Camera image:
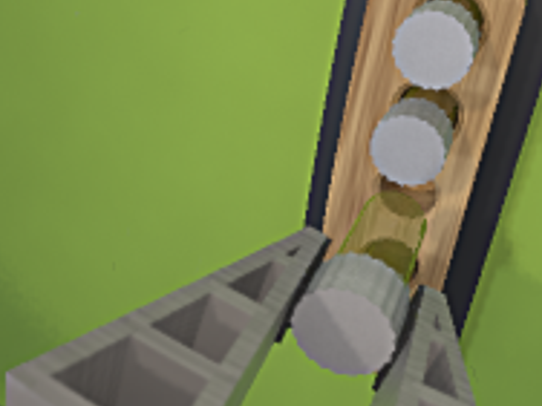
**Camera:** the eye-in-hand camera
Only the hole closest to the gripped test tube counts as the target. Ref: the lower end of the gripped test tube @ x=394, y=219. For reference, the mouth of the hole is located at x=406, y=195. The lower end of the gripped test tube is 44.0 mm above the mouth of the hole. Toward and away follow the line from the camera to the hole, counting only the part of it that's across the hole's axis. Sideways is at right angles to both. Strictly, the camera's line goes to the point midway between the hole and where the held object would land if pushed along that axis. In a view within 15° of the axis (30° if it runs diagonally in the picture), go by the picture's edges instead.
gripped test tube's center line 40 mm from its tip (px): x=350, y=315
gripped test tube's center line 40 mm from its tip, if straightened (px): x=347, y=324
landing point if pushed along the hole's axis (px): x=428, y=144
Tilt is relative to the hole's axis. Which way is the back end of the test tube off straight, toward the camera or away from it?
Toward the camera, by 3°.
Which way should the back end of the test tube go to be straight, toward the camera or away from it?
Away from the camera, by 3°.
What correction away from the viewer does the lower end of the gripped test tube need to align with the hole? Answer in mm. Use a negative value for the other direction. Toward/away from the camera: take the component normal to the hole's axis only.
18.7
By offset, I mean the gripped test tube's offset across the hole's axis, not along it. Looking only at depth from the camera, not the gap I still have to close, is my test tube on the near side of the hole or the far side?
It's on the near side.
